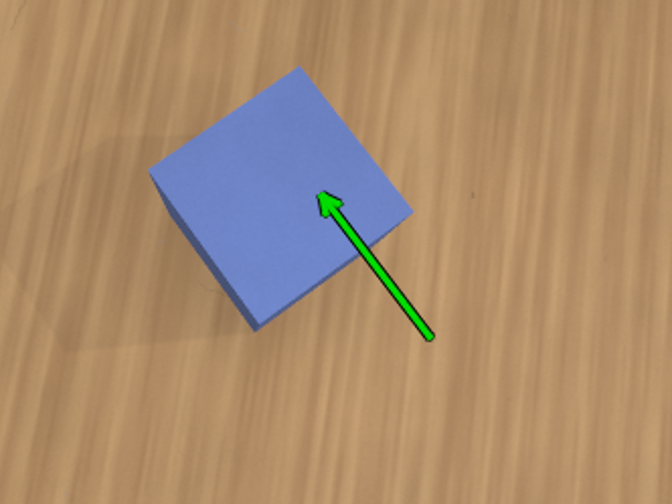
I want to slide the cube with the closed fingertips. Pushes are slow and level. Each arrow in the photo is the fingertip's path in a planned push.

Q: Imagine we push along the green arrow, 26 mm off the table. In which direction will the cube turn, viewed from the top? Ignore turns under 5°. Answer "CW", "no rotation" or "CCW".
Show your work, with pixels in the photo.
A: The push goes from (430, 337) to (322, 196).
In the photo, it goes mostly up.
The center of mass is at (274, 213).
The push's line passes right of the center of mass.
Pushing up, right of the center of mass, turns it counterclockwise.
Answer: CCW
